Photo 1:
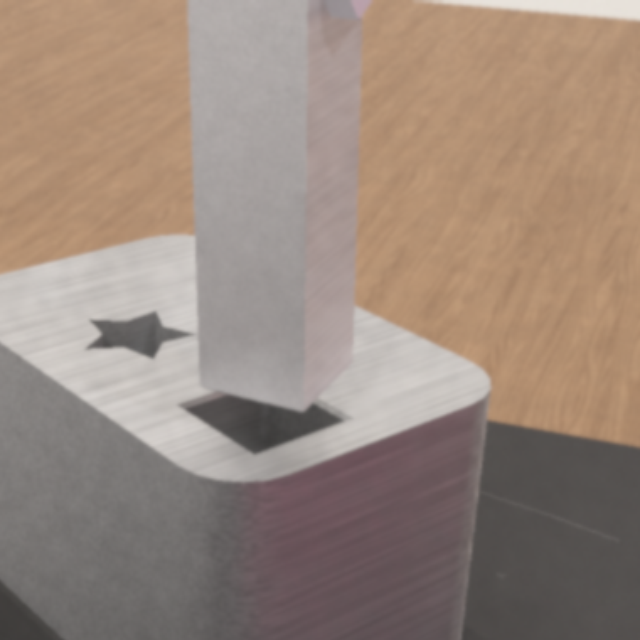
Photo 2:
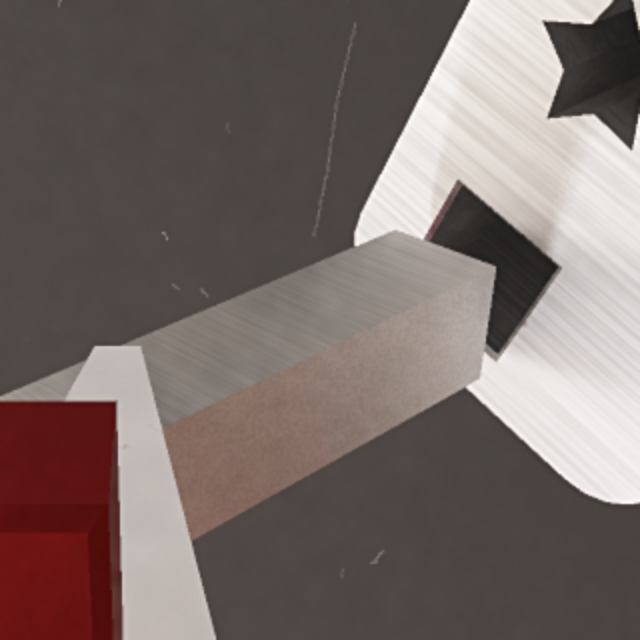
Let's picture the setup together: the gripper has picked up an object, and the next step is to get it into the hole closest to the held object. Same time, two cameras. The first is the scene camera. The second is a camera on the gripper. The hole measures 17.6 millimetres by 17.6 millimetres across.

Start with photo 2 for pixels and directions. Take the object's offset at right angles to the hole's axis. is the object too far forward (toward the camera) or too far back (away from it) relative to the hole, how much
too far back, 3 mm
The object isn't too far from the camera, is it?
Yes, it is.
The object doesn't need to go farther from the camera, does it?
No, it doesn't.
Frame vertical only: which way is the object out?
Toward the bottom
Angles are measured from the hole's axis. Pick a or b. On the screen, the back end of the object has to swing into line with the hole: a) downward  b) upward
a
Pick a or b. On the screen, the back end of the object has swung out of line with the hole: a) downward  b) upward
b
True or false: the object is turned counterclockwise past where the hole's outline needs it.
True
